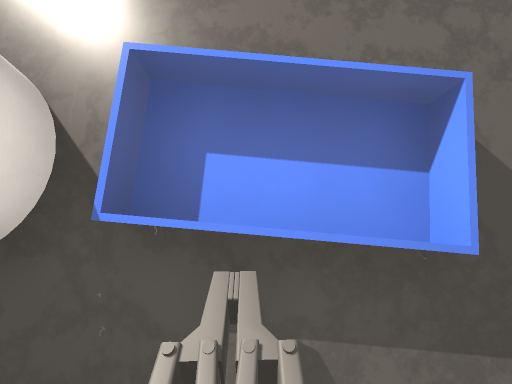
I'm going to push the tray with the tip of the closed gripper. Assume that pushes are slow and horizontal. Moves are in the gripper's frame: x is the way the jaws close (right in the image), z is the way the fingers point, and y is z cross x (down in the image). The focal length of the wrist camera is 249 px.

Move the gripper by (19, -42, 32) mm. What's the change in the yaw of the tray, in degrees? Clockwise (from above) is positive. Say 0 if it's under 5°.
0

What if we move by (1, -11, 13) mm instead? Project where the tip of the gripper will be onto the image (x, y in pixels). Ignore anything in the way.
(237, 252)

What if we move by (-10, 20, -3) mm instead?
(219, 313)
